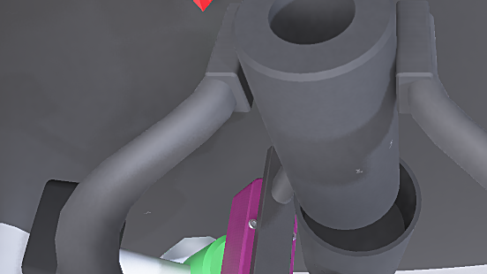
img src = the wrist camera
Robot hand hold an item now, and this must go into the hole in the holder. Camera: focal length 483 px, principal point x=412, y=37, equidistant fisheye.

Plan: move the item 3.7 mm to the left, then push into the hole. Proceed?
Not yet. That move goes the wrong way. Tilt the item's rear end 8 degrees to the right, pivoting on its leading end. Move the item 3.7 mm to the right. Then slide it straight in.
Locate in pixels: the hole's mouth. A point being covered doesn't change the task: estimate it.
x=357, y=196
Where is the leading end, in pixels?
x=346, y=180
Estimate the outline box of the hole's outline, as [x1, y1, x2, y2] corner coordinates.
[298, 145, 416, 251]
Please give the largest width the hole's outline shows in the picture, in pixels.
118 px
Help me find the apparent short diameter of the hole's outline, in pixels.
105 px
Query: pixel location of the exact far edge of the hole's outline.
x=362, y=145
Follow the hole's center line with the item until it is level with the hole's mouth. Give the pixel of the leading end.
x=345, y=194
